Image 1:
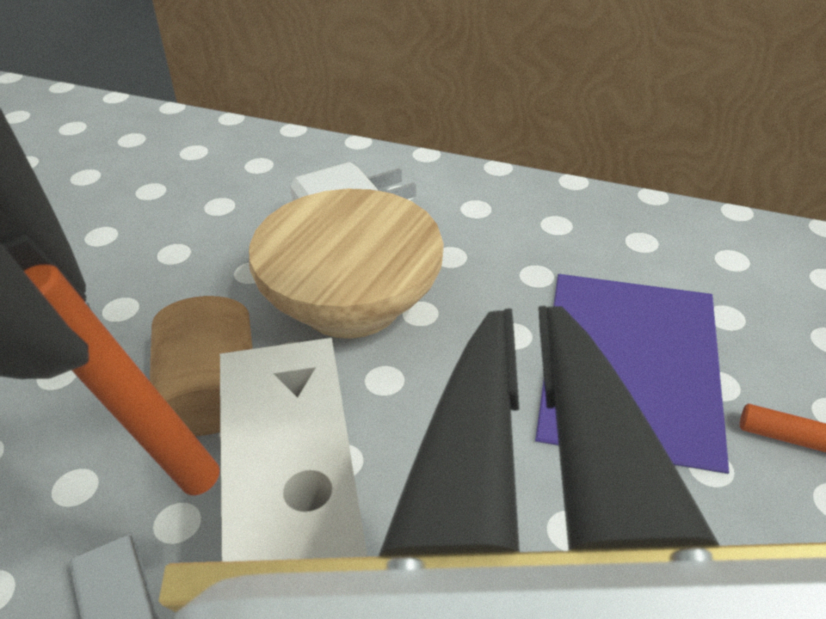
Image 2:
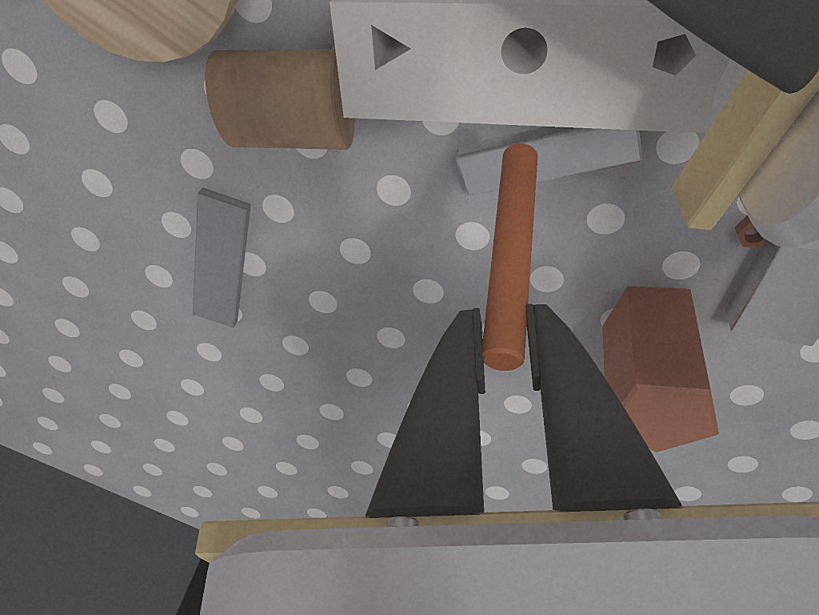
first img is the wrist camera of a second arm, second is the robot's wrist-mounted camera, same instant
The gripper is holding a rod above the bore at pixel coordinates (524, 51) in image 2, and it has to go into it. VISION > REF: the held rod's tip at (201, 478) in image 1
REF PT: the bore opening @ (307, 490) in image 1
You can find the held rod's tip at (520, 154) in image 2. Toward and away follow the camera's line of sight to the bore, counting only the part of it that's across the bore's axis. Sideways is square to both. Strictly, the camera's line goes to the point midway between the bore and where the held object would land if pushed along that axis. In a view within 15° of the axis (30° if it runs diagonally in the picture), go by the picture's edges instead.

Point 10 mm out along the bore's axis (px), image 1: (302, 463)
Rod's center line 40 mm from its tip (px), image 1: (95, 357)
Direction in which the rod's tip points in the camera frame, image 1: [0.25, 0.67, 0.70]
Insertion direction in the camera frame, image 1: [0.01, 0.74, 0.68]
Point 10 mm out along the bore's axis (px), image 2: (521, 67)
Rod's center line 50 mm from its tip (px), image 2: (505, 325)
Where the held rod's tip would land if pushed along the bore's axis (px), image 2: (523, 132)
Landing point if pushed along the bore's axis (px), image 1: (212, 511)
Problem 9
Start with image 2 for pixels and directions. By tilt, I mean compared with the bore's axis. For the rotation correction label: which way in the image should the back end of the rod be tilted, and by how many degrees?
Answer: Left, 2°
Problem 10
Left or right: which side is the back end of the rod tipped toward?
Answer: Right
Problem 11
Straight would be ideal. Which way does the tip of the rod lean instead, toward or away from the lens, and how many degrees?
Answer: Toward the lens, 14°
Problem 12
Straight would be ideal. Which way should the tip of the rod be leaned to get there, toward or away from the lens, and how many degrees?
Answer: Away from the lens, 14°
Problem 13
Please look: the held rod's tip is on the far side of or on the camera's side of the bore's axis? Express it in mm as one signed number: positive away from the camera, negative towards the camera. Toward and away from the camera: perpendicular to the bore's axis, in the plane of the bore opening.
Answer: 20.5
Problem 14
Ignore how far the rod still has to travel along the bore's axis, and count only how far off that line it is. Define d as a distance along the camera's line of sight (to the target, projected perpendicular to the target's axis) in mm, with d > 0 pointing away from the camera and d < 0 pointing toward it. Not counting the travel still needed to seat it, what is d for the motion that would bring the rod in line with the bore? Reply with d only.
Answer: -20.5
